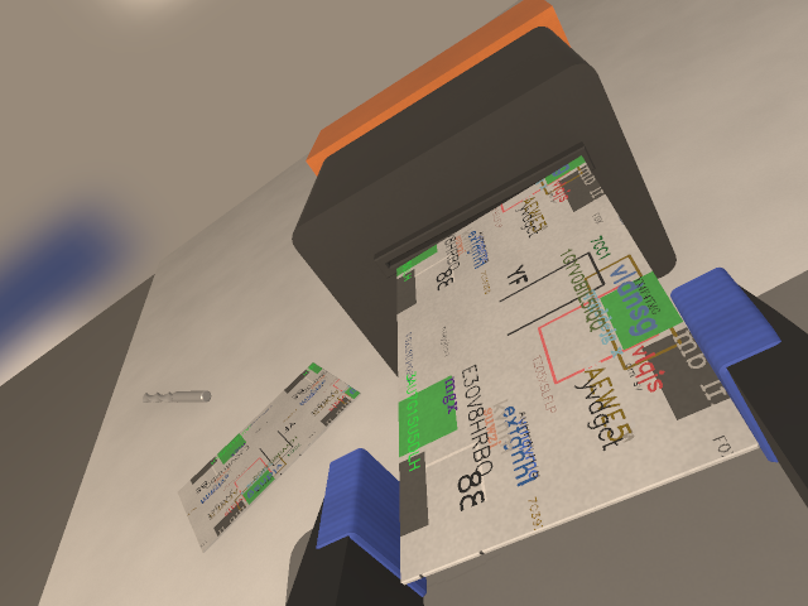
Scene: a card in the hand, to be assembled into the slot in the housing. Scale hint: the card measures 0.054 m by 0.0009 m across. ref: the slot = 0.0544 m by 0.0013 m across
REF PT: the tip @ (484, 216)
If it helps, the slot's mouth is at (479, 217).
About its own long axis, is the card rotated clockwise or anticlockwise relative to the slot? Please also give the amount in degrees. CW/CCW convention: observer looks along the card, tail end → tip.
4 degrees anticlockwise

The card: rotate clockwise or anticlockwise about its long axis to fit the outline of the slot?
clockwise

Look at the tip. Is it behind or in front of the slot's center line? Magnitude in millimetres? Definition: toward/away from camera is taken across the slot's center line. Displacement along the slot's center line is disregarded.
0 mm

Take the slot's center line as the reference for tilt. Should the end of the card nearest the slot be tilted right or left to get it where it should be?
right

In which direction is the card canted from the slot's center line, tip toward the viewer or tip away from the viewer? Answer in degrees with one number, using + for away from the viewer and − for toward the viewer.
-5

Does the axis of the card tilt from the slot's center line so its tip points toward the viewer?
yes

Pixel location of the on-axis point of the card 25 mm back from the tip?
(498, 272)

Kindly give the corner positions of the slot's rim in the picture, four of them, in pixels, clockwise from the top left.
(390, 262), (575, 163), (577, 167), (393, 265)

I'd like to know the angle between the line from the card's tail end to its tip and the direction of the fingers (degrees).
4

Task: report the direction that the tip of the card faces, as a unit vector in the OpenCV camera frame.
[-0.02, -0.61, 0.80]

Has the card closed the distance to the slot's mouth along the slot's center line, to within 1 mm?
yes

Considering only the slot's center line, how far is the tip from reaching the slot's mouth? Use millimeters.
0 mm

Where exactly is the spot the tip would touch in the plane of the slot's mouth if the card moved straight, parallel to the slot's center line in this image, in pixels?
(484, 215)

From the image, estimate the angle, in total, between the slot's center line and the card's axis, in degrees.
5
